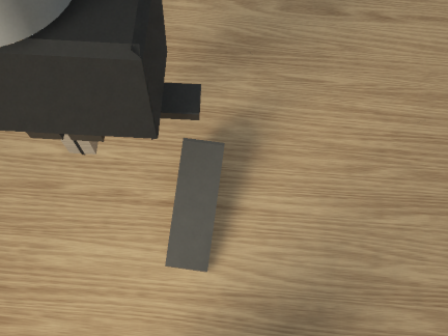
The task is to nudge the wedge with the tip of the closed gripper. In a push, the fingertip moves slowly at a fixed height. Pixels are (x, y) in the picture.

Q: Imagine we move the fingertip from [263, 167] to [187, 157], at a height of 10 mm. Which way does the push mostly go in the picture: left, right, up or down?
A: left

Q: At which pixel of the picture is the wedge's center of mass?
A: [197, 191]

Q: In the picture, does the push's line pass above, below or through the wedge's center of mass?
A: Above it

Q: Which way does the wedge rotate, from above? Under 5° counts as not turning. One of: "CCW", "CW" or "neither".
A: CCW
